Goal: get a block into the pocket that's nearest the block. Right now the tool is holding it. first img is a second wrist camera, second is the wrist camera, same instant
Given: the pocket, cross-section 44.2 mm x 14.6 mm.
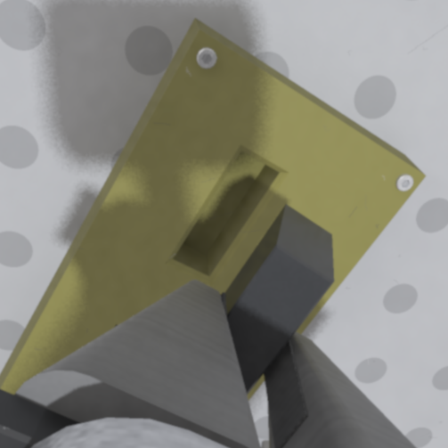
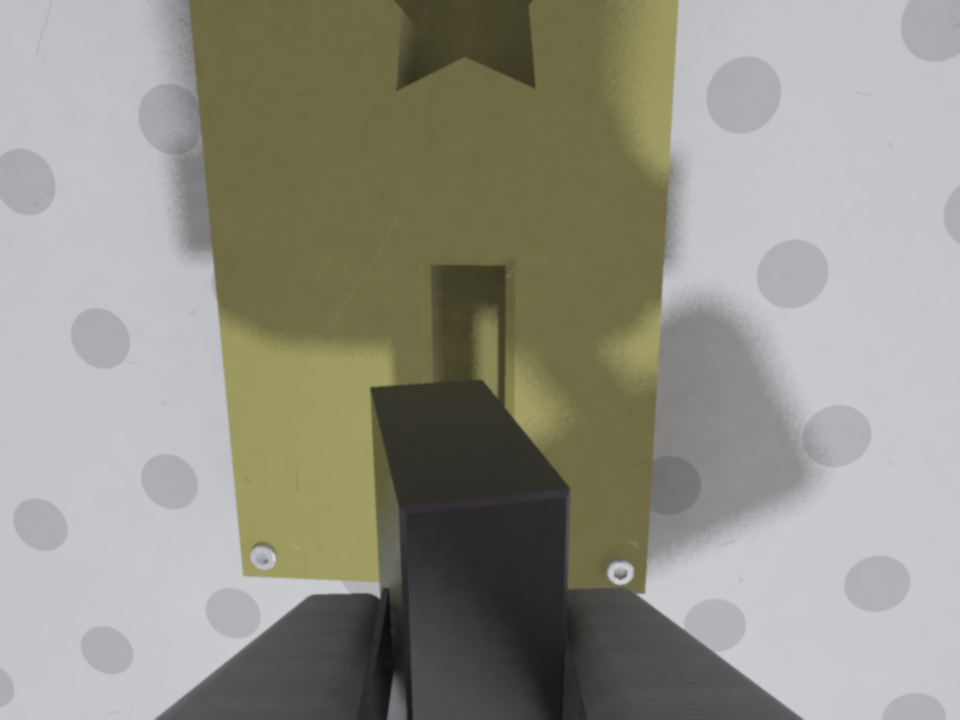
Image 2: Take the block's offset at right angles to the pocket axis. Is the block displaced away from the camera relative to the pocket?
Yes
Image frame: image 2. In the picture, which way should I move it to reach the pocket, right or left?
left
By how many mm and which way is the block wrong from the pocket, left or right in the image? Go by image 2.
3.3 mm right
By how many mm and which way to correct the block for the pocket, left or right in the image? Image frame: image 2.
3.3 mm left
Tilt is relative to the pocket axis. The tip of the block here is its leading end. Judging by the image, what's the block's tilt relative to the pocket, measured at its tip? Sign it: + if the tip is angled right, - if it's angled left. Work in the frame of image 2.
-17°
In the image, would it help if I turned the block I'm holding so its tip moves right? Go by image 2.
Yes
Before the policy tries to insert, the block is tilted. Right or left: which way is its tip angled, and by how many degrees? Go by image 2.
Left, 17 degrees
